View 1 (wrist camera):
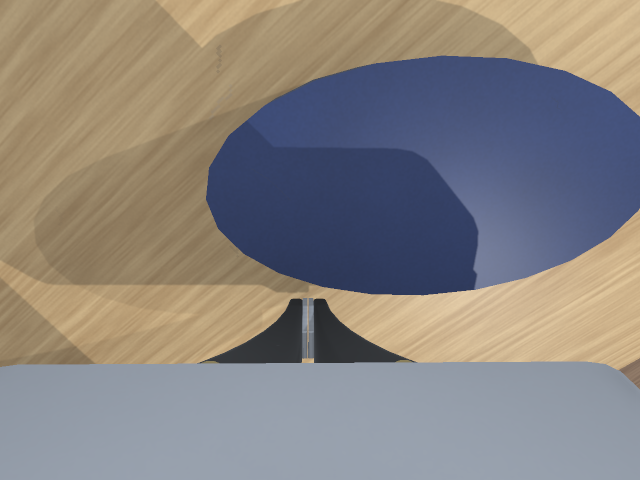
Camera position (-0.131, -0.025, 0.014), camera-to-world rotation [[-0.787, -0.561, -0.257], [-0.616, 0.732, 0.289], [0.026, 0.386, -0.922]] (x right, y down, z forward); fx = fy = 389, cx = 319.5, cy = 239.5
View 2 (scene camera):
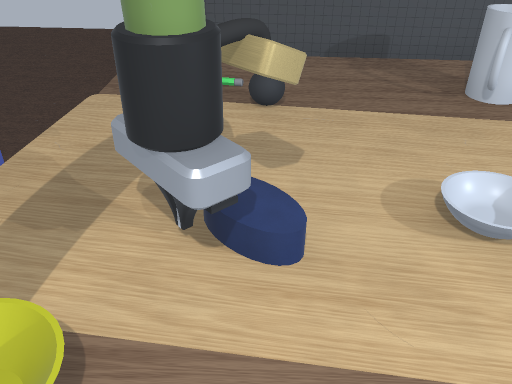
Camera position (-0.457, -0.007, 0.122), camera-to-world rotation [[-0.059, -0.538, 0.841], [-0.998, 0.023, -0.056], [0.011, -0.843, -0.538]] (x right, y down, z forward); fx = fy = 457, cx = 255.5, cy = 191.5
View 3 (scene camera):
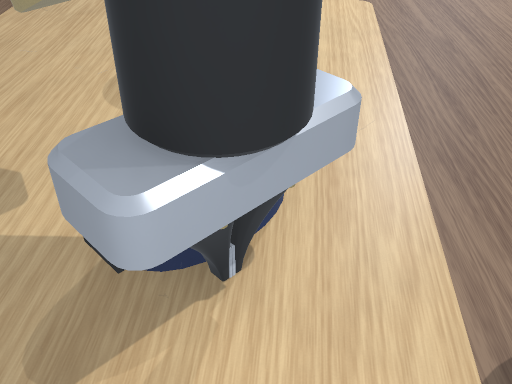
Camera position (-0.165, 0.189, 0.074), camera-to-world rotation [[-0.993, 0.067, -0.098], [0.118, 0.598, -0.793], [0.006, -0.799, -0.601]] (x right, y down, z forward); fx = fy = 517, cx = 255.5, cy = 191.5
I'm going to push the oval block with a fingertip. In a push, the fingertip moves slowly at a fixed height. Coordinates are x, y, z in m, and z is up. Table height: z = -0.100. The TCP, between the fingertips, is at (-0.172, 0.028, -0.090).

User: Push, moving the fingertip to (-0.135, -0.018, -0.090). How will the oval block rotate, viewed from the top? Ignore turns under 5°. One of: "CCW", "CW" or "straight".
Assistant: CW

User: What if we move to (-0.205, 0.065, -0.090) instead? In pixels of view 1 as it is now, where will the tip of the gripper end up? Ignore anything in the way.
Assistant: (321, 427)

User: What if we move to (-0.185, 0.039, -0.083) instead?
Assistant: (320, 366)

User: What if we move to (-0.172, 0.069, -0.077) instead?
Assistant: (228, 422)

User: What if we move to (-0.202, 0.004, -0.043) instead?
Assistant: (500, 431)

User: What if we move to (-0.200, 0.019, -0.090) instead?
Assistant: (397, 336)
